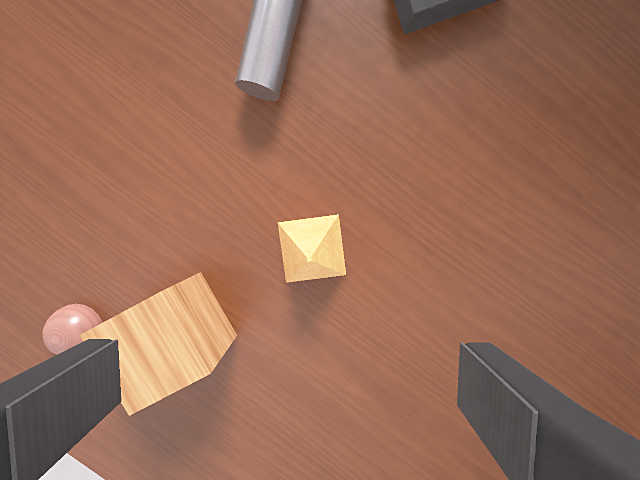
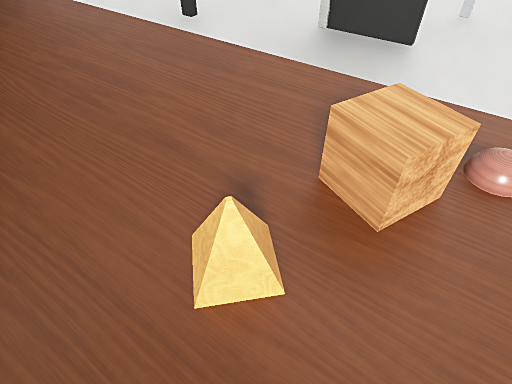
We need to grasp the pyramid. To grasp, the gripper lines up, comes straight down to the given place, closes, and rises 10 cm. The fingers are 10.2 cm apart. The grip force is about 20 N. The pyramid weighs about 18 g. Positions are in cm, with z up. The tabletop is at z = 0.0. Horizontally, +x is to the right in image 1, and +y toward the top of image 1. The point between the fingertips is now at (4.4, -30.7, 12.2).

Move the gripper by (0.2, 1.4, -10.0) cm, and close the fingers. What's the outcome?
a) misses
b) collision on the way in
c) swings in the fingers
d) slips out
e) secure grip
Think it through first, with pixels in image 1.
Open fingertips: (227, 266) and (390, 267)
Their height above the table: 2.2 cm
Way in: clear.
The fingers overlap it by 2.4 cm from their tips.
Width at the pads: 2.4 cm
Once gripped, the pads press on it about 25° from head-on.
Weight: about 18 g
Center of mass: (311, 251), 0.5 cm horizontally from the middle of where it's gripped
The pads can hold that.
Answer: e

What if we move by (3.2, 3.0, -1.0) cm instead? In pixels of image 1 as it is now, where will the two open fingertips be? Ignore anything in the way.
(232, 267) and (546, 269)

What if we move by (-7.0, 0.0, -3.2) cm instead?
(2, 329) and (250, 331)

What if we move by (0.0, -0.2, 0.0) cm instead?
(120, 375) and (457, 379)

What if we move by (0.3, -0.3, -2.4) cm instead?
(170, 346) and (437, 349)

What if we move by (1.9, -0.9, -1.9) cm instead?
(208, 366) and (487, 369)

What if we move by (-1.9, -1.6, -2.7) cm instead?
(119, 373) and (377, 376)

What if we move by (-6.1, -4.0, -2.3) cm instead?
(9, 436) and (269, 439)
